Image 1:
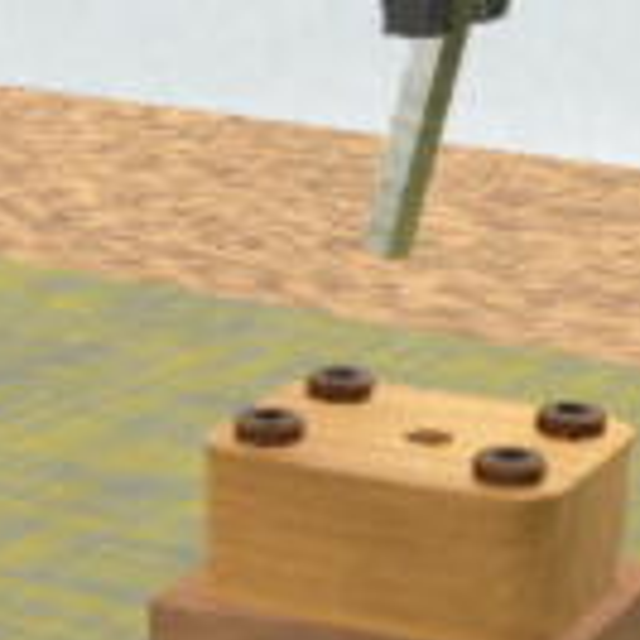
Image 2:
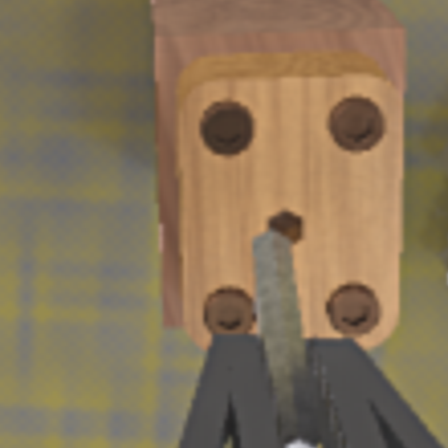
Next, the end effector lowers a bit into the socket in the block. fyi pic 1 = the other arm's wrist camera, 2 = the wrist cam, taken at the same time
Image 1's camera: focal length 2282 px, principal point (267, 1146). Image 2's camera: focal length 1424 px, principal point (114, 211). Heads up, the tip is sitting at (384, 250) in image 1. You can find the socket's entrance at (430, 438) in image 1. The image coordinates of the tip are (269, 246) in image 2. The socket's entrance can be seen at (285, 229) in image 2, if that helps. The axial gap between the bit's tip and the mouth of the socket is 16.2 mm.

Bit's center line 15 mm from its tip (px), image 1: (432, 68)
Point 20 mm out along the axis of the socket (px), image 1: (442, 200)
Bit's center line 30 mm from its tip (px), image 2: (292, 434)
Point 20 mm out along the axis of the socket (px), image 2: (303, 291)
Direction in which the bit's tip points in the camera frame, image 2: [0.02, -0.54, 0.84]
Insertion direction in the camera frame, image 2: [0.02, -0.32, 0.95]
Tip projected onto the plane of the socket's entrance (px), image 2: (257, 199)
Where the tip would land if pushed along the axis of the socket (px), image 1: (376, 441)
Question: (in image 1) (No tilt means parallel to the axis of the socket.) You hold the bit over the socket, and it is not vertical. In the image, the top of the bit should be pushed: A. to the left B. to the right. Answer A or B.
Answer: A
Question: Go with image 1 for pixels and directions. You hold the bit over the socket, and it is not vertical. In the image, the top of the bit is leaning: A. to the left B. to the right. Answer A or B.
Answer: B
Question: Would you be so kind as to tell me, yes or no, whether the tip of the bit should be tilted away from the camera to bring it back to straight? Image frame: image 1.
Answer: No
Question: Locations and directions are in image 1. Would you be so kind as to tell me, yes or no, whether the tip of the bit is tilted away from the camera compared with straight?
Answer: Yes
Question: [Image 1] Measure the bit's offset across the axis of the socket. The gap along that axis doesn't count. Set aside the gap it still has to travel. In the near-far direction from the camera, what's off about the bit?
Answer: It's too near the camera.
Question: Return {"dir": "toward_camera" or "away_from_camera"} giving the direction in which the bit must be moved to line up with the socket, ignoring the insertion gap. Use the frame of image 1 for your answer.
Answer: {"dir": "away_from_camera"}
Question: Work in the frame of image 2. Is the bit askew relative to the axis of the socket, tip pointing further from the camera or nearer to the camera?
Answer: Nearer
